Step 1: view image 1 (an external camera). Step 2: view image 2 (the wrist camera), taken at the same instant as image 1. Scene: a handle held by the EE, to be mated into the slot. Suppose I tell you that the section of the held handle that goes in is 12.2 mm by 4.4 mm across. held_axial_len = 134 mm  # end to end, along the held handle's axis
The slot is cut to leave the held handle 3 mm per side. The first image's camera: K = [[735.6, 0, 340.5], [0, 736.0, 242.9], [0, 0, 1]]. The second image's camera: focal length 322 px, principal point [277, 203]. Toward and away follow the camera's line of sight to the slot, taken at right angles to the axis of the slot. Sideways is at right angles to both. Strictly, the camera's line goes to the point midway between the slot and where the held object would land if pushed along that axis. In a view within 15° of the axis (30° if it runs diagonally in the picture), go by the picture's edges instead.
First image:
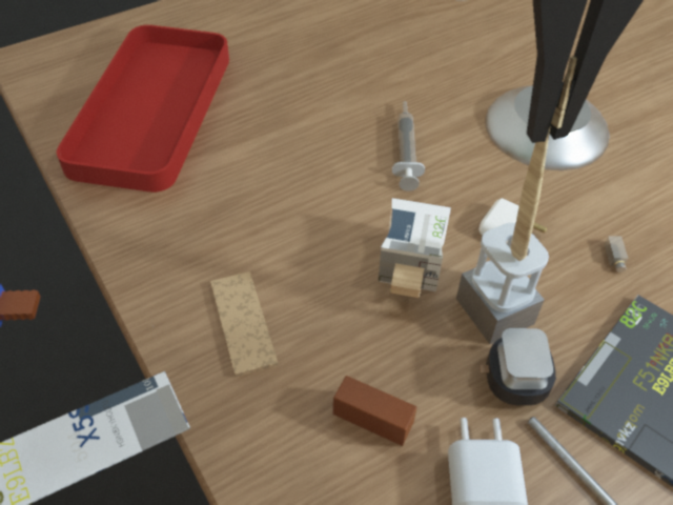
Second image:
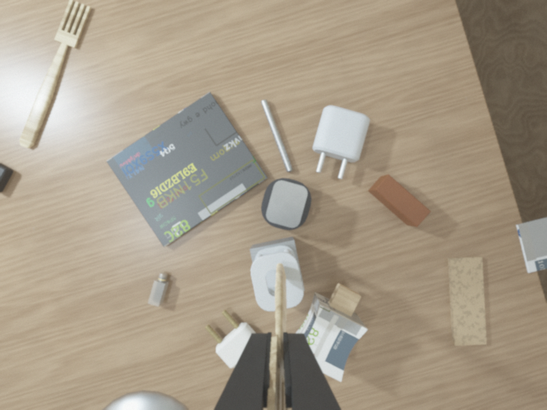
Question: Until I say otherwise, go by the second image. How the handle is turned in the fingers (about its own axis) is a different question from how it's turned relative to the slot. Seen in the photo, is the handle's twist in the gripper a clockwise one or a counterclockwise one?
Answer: It's a counterclockwise twist.
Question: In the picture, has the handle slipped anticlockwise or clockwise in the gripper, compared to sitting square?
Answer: anticlockwise
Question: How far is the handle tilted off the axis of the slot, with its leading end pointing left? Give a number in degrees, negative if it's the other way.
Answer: -1
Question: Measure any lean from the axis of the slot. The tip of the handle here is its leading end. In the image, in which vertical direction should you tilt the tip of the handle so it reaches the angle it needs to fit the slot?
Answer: Down
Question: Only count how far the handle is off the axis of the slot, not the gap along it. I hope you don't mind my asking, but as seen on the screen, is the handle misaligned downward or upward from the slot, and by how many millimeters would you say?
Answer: Upward, 9 mm
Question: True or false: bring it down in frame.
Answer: True
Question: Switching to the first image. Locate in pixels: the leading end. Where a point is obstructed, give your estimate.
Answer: [516, 257]
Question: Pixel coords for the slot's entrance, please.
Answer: [517, 245]
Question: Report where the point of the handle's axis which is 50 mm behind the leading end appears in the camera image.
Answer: [531, 190]
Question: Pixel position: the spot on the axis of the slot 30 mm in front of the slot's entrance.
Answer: [528, 212]
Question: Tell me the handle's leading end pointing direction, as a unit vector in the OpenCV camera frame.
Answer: [0.00, 0.74, 0.67]
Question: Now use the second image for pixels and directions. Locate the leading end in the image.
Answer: [281, 269]
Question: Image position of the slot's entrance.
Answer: [274, 283]
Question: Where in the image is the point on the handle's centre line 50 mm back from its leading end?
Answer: [280, 303]
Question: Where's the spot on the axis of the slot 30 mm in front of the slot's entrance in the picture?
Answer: [273, 296]
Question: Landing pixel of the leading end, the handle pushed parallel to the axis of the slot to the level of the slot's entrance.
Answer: [281, 269]
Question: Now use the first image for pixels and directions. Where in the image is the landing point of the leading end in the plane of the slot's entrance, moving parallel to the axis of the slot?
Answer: [516, 258]
